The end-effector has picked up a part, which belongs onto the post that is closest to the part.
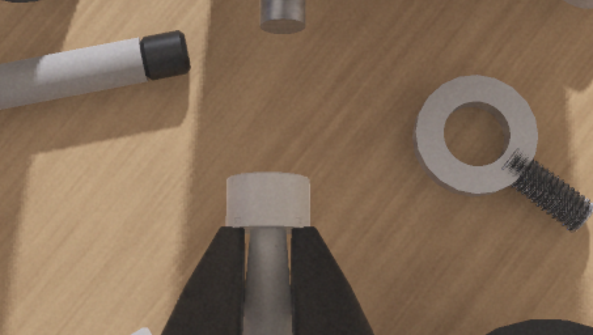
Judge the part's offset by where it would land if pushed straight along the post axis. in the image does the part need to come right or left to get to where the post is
right

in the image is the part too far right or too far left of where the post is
too far left

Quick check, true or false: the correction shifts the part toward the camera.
True
